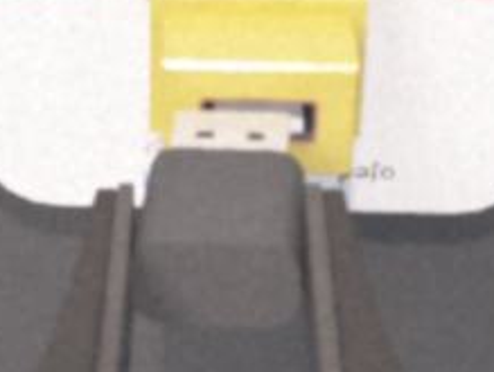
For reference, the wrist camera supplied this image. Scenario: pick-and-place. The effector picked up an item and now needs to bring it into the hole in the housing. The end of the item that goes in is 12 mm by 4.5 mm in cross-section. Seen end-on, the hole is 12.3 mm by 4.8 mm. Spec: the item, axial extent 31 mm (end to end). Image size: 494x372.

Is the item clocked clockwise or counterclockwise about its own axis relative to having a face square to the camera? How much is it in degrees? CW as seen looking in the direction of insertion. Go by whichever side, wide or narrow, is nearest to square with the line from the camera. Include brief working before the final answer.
Across its tip, its midline runs from (177, 127) to (289, 131)
Square to the camera, that would run from (177, 122) to (289, 136)
So it's rolled about 6° counterclockwise
=> 6° counterclockwise
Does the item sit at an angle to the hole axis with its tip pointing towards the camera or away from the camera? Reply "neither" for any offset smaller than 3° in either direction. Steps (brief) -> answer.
Tip at (233, 129)
30 mm back along its center line: (215, 280)
If it were straight, that would be at (235, 282)
The difference has a component of 2.1 px towards the camera
At about 9.27 px/mm, that's 2.1 / 9.27 = 0.2 mm
Its tail end leans asin(0.2 / 30) = 0° that way
=> neither
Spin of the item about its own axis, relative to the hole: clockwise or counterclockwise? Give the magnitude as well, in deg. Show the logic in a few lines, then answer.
Across its tip, its midline runs from (177, 127) to (289, 131)
Matched to the hole, that would run from (177, 126) to (289, 132)
So it's rolled about 1° counterclockwise
=> 1° counterclockwise
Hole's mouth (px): (258, 121)
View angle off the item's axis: 28°
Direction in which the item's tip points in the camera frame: [0.09, -0.43, 0.90]
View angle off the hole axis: 27°
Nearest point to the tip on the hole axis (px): (259, 130)
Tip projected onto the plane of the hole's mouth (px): (233, 120)
